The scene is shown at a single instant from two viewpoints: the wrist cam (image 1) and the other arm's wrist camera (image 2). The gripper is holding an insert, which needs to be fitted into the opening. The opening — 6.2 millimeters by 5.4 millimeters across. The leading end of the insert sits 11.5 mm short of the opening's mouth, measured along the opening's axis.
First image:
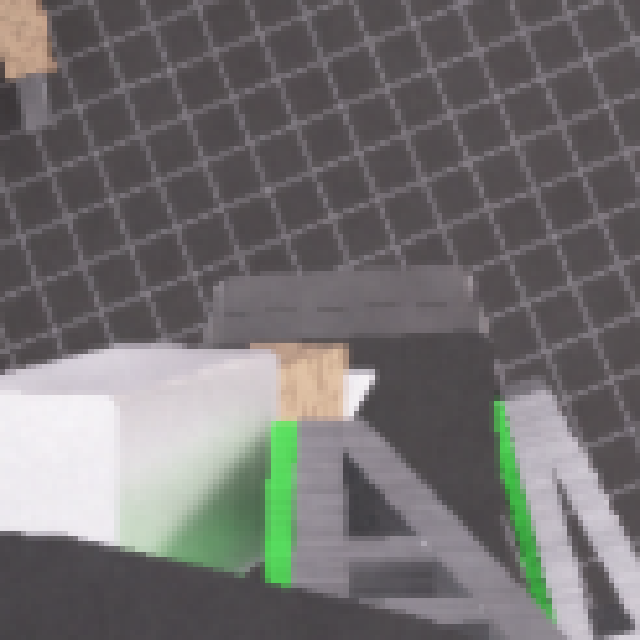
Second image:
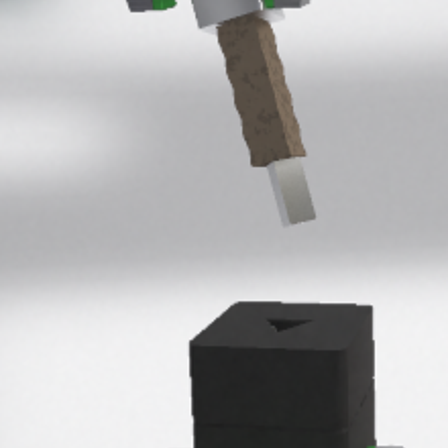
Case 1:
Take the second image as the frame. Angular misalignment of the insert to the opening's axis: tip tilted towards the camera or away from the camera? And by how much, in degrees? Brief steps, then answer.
If it were straight, the insert would be seen about 79° from end-on
It's seen about 91° from end-on
Its tail end leans 91 - 79 = 12° away from the camera, so its tip points towards the camera
Answer: 12 degrees towards
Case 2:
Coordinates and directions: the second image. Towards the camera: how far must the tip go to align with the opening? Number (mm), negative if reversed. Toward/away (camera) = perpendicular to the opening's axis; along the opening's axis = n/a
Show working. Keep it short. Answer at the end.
The second image: tip at (296, 224), opening at (285, 323)
The first image: tip at (338, 394), opening at (352, 494)
Let g be the gap along the axis, d the offset away from the second image's camera, and s the offset to the right in the second image
s ≈ 1.9 mm
In the second image it looks 13.6 mm out along the axis: 0.96 g + 0.28 d = 13.6
In the first image it looks -6.1 mm out along the axis: 0.26 g - 0.93 d - 0.27 s = -6.1
Solving: g = 11.5 mm, d = 9.2 mm
Answer: +9.2
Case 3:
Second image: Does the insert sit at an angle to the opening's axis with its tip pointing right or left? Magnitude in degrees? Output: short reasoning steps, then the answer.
Tip at (296, 224)
30 mm back along its center line: (241, 15)
If it were straight, that would be at (289, 3)
The difference has a component of 49.5 px left
At about 7.35 px/mm, that's 49.5 / 7.35 = 6.7 mm
Its tail end leans asin(6.7 / 30) = 13° that way, so its tip points right
Answer: 13 degrees right
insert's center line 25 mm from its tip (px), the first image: (214, 442)
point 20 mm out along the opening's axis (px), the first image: (355, 582)
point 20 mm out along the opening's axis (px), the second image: (280, 173)
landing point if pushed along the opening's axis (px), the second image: (299, 304)
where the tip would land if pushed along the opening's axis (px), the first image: (338, 356)
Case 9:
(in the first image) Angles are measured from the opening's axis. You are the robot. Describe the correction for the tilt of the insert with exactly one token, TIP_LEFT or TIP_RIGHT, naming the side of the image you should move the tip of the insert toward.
TIP_LEFT
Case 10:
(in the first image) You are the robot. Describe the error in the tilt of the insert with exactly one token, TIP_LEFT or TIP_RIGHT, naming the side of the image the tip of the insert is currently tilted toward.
TIP_RIGHT
